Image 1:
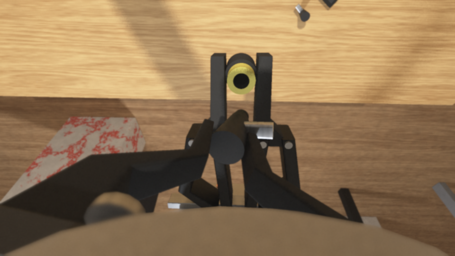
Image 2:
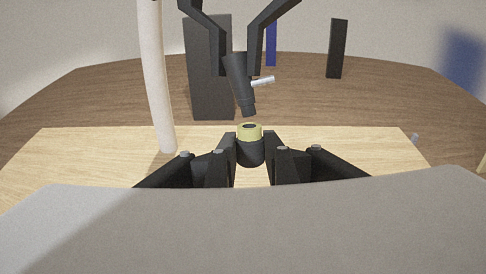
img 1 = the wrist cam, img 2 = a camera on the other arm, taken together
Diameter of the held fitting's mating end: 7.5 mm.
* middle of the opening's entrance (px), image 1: (241, 81)
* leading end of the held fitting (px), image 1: (241, 116)
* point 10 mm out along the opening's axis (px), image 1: (241, 88)
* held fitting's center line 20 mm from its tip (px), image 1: (232, 133)
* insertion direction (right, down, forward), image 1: [0.05, -0.54, 0.84]
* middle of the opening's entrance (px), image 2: (249, 125)
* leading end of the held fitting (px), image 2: (249, 115)
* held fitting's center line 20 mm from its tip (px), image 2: (240, 77)
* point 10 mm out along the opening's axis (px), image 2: (248, 109)
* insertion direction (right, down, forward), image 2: [0.04, 0.93, 0.35]
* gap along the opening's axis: 10 mm
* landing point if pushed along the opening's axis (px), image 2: (250, 134)
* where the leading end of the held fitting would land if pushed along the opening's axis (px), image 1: (241, 106)
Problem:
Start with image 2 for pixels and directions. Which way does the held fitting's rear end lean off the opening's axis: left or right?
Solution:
left
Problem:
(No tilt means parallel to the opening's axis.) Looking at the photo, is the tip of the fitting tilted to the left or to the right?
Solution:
To the right.
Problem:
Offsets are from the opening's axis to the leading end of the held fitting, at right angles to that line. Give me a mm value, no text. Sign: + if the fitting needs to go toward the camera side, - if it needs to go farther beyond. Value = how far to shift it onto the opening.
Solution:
-14
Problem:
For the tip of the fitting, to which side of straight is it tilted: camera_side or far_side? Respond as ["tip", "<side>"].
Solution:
["tip", "camera_side"]
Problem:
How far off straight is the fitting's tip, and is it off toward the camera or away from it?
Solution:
7°, toward the camera
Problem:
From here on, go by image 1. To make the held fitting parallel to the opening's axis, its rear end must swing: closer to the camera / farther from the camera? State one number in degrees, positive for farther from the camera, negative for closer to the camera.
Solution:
8
